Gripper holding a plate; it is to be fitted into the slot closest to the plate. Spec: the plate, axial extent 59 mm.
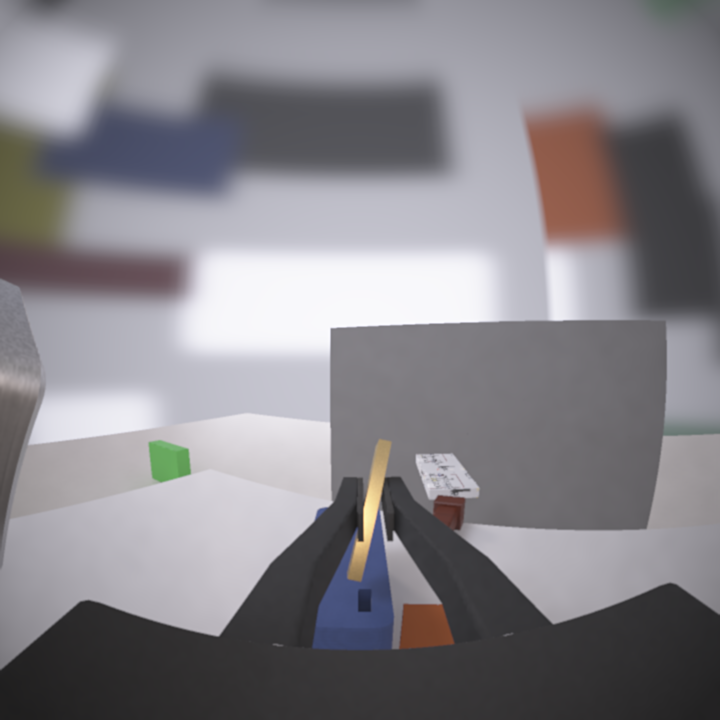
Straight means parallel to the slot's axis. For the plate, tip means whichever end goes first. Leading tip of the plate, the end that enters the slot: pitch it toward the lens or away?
Away
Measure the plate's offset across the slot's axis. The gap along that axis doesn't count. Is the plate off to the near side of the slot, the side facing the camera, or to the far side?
far
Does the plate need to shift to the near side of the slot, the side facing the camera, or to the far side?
near
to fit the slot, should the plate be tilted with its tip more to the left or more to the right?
right
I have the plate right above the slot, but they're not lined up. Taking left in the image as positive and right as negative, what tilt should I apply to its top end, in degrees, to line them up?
12°
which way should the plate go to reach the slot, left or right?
right
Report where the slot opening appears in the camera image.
[365, 600]
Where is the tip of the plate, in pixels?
[353, 577]
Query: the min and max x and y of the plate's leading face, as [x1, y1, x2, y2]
[347, 573, 360, 582]
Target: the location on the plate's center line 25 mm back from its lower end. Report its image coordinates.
[366, 520]
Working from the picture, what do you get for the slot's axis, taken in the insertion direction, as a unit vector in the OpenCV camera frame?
[0.00, 1.00, 0.00]
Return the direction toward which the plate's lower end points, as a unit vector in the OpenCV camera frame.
[-0.22, 0.88, -0.43]
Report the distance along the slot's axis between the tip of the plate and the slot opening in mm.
11.4 mm
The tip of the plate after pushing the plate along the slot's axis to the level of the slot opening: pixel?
[353, 598]
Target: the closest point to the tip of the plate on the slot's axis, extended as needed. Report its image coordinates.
[365, 579]
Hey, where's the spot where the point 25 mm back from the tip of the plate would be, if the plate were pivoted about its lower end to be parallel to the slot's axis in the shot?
[353, 525]
